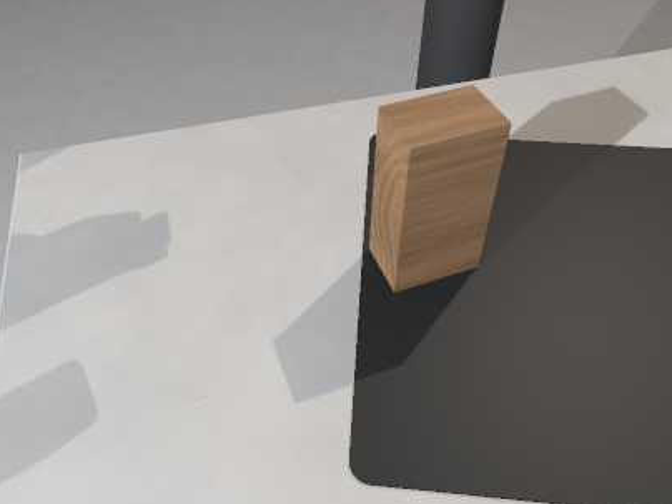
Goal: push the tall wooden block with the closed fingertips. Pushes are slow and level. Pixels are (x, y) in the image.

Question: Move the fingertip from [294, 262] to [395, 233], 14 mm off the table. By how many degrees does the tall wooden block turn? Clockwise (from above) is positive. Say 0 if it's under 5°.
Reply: 30
